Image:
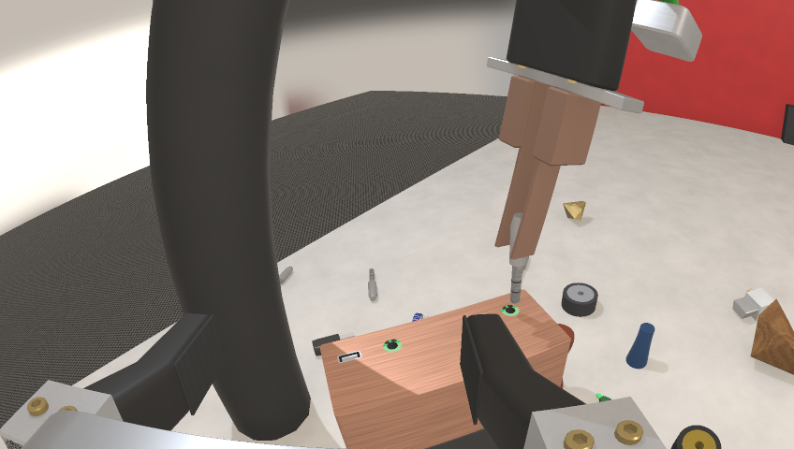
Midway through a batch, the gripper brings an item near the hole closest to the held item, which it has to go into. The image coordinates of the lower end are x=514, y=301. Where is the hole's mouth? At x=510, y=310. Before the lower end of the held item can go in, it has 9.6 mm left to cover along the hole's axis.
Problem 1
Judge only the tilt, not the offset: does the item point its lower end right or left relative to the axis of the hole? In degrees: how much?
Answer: 0 degrees

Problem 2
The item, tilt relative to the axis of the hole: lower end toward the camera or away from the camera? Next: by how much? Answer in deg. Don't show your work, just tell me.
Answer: 0 degrees
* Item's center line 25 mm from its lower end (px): x=517, y=269
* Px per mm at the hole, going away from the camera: 1.0
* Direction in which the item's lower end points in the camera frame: [0.10, 0.89, 0.45]
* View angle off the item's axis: 52 degrees
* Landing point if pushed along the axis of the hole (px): x=514, y=312
